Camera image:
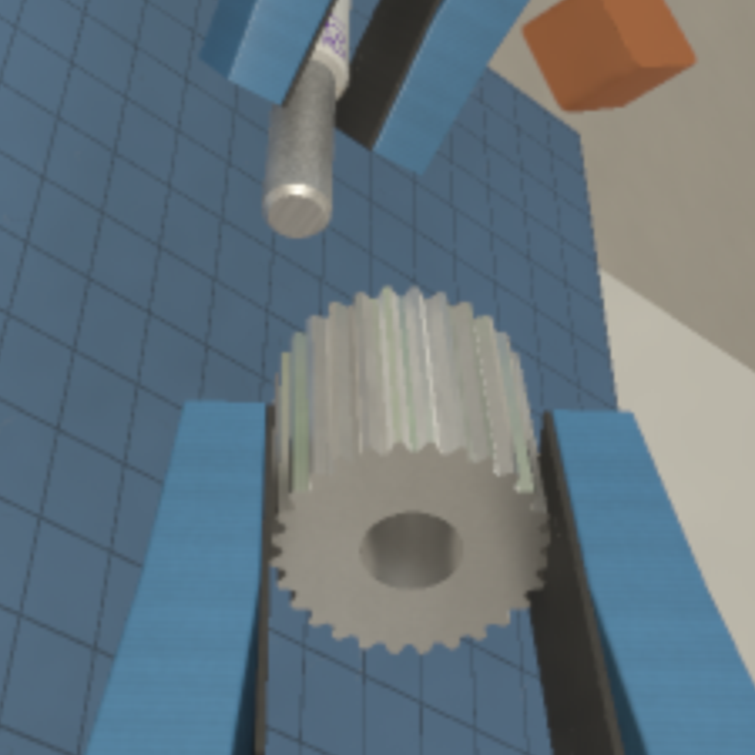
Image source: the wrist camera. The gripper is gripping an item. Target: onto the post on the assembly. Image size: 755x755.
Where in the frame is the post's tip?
[295, 216]
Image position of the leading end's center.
[398, 387]
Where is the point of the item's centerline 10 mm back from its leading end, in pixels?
[405, 470]
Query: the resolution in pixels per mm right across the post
8.5
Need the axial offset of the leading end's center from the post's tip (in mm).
26.7
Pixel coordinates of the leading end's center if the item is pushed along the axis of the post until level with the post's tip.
[393, 196]
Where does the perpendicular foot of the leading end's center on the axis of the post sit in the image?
[283, 408]
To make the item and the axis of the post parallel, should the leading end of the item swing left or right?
right
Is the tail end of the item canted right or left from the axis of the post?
right
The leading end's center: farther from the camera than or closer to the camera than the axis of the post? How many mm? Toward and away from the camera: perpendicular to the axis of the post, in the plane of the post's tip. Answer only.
3.5 mm closer
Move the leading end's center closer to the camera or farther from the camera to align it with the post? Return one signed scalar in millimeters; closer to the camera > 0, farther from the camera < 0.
-3.5
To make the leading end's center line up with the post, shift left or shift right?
left
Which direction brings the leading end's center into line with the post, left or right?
left
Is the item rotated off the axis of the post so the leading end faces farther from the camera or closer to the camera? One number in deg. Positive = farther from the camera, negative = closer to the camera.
5
